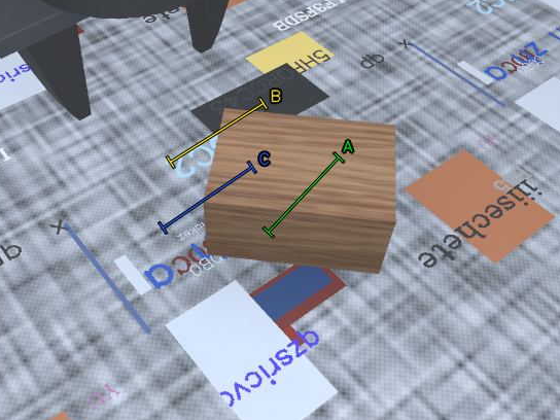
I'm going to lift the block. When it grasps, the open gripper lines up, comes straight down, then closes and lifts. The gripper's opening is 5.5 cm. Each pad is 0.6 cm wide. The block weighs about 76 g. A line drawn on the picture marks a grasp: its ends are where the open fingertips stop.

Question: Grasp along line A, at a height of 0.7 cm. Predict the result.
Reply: A finger hits the block on the way in.
